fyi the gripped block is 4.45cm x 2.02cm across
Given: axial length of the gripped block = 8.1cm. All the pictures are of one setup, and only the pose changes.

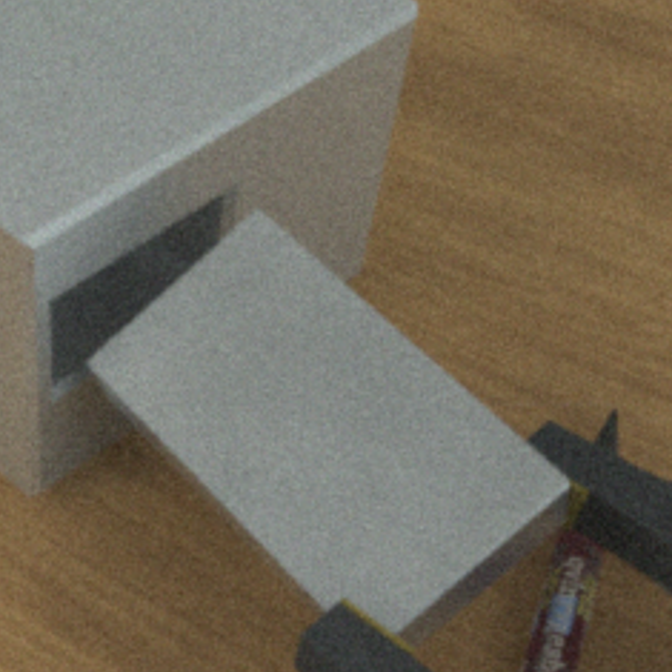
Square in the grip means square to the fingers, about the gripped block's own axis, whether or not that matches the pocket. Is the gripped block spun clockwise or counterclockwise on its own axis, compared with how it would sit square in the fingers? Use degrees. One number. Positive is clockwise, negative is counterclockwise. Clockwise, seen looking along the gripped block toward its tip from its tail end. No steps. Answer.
-25
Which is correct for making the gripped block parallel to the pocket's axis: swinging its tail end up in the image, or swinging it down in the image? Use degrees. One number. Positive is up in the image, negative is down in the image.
7
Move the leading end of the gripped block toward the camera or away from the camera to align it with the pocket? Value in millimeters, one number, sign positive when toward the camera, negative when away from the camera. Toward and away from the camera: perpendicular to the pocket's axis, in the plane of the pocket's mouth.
-2.0
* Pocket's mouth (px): (144, 293)
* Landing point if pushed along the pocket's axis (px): (145, 283)
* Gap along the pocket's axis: 10.3 mm

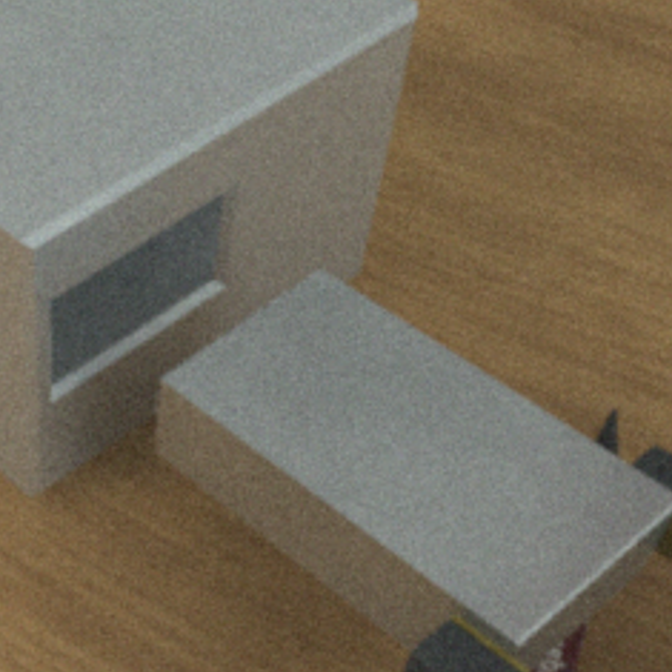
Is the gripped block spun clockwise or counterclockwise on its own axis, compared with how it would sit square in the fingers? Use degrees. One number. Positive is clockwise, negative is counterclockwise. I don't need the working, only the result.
0
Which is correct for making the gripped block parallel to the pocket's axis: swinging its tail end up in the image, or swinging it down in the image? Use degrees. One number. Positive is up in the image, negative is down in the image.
0
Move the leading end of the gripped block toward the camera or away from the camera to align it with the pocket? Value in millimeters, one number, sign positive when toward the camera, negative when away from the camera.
0.0
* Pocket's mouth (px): (144, 293)
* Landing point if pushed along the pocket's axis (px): (144, 293)
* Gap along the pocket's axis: 26.3 mm

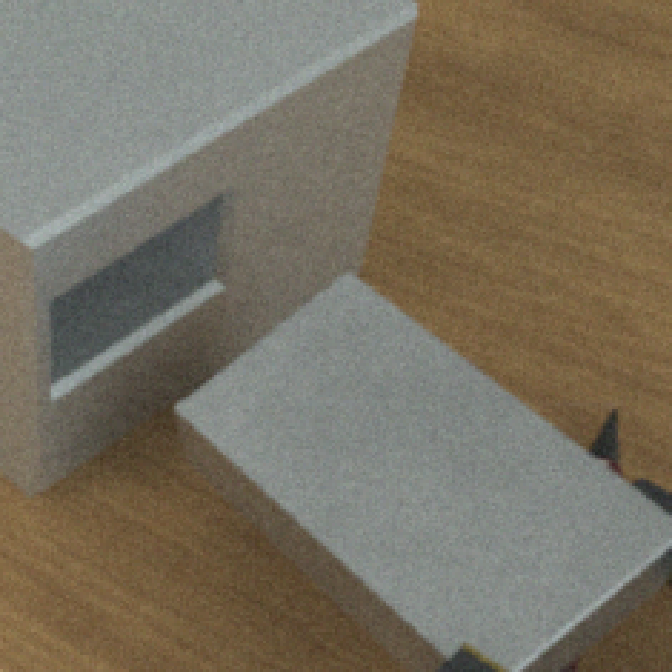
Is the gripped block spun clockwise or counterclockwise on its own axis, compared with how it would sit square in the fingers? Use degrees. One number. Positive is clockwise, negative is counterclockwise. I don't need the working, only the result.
-22
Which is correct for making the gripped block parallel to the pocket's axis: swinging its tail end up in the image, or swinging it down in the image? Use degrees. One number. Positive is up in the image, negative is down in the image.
4
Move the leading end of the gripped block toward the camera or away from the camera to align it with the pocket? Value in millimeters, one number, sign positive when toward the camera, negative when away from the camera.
6.8
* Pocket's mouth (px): (144, 293)
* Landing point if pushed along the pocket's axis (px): (162, 296)
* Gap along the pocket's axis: 29.2 mm

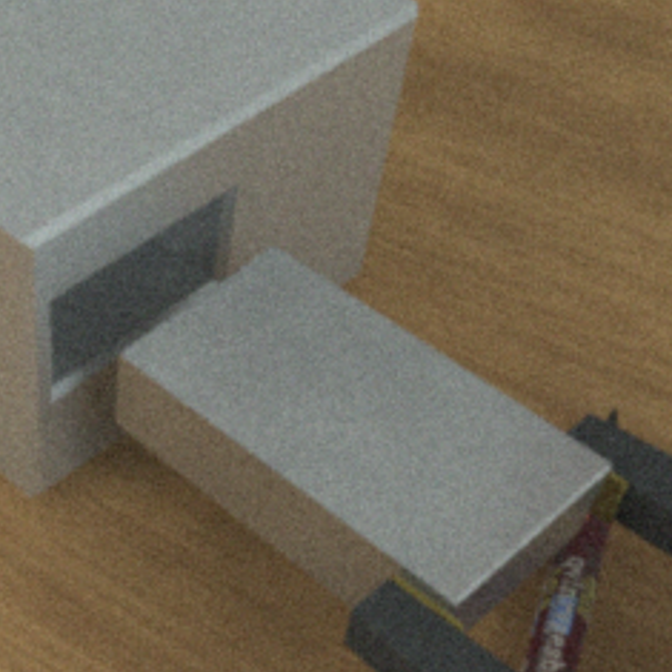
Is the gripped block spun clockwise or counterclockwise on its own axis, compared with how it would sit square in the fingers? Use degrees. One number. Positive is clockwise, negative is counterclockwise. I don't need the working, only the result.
0
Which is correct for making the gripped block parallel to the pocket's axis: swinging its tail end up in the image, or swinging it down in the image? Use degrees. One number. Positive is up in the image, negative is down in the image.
0
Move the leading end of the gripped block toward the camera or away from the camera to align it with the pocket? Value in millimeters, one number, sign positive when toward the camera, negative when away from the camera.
4.6
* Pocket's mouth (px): (144, 293)
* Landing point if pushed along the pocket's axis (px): (151, 303)
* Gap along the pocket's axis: 12.4 mm

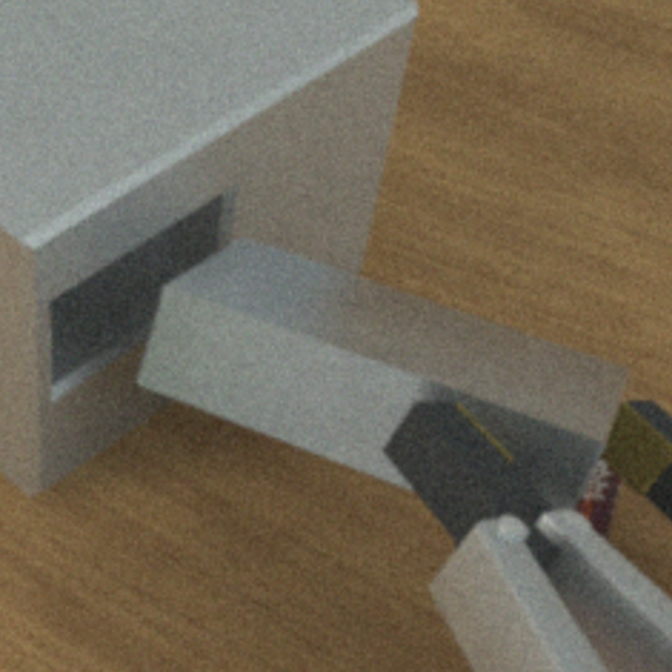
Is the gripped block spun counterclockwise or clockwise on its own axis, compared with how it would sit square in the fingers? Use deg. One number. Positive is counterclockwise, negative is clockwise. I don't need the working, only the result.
4
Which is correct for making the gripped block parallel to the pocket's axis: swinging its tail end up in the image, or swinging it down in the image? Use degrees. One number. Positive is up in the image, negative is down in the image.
-14
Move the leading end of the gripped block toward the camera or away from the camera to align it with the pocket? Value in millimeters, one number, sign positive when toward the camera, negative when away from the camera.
-3.3
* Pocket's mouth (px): (144, 293)
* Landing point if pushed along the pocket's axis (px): (146, 276)
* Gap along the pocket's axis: 12.6 mm

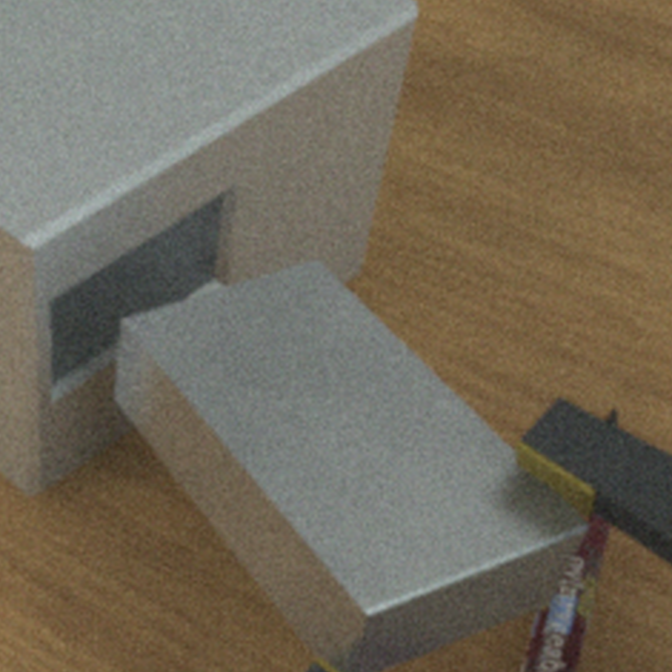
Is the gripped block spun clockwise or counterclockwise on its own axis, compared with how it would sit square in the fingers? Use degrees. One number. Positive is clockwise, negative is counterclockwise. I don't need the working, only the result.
29
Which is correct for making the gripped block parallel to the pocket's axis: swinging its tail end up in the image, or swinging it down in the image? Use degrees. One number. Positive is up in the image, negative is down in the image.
10
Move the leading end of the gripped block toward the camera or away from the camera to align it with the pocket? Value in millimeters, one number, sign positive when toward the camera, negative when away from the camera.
0.7
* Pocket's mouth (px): (144, 293)
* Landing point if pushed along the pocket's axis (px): (152, 285)
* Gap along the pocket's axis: 17.6 mm

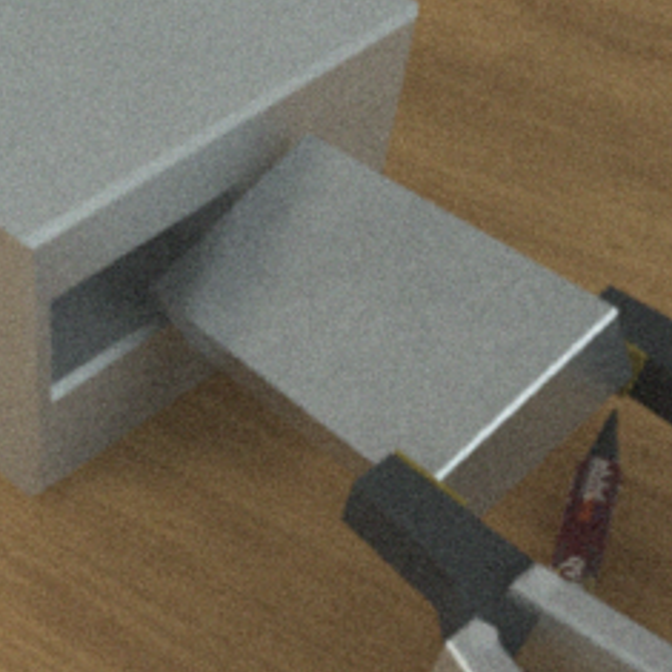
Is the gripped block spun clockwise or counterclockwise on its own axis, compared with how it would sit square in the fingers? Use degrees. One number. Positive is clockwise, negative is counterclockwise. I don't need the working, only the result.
-25
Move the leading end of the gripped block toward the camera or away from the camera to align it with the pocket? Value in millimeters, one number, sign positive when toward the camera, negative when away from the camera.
15.1
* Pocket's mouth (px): (144, 293)
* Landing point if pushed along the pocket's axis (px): (229, 231)
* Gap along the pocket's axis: 4.1 mm
